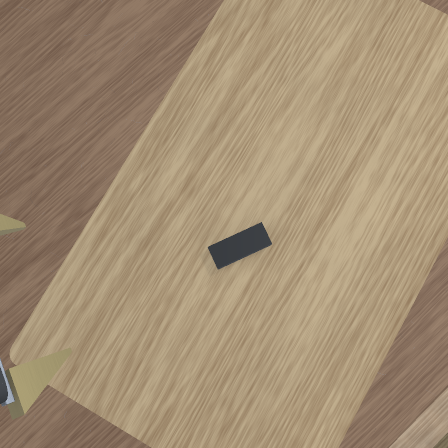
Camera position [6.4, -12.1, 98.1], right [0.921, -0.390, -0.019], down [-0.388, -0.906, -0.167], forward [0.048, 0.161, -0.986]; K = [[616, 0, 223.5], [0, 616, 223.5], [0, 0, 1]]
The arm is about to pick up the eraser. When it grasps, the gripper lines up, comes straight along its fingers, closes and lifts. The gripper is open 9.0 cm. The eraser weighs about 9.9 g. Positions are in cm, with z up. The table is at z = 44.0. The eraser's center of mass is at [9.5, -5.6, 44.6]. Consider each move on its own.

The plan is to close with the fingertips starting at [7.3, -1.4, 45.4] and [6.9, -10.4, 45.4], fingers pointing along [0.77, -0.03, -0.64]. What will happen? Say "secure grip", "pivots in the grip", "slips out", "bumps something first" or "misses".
misses

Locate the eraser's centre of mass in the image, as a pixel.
[239, 245]

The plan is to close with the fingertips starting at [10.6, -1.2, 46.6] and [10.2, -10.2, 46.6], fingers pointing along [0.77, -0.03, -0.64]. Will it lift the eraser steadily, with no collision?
No.

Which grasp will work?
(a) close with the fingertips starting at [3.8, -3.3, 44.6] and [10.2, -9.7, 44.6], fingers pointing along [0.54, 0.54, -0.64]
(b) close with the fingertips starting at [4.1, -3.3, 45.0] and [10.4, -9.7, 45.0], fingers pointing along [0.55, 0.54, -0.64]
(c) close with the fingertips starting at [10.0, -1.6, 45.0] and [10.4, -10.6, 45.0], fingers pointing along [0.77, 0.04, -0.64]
(c)
